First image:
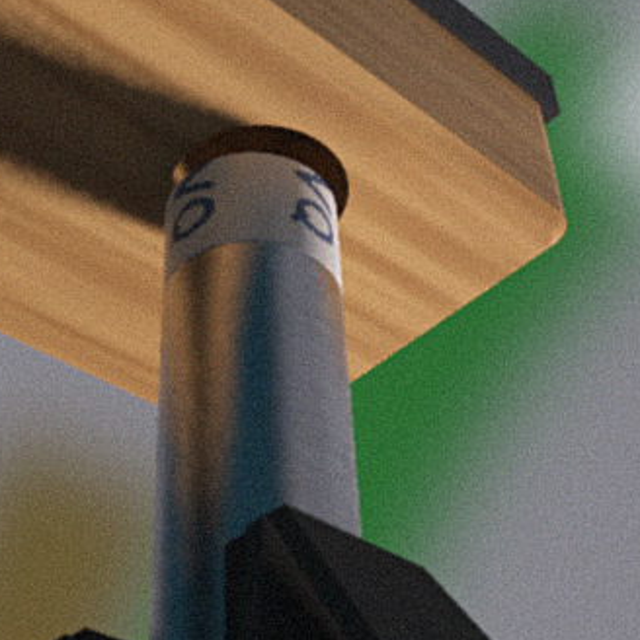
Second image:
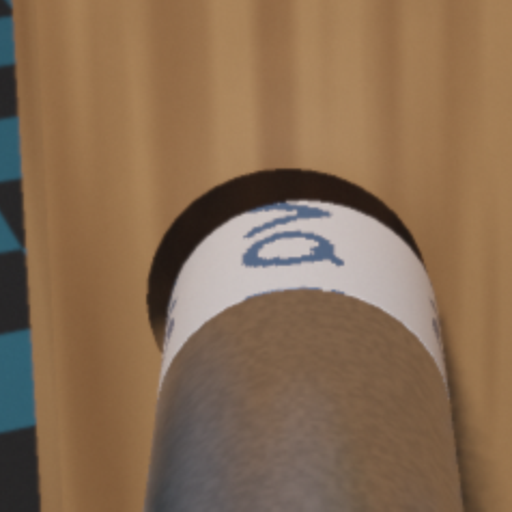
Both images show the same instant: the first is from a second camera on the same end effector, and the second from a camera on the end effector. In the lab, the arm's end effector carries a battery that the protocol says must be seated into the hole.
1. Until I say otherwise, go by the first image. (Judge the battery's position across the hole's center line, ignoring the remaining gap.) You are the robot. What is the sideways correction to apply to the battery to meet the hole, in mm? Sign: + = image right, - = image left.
+0.8 mm
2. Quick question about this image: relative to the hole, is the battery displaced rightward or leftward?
It's displaced leftward.
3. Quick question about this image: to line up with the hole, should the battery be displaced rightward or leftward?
It should be displaced rightward.
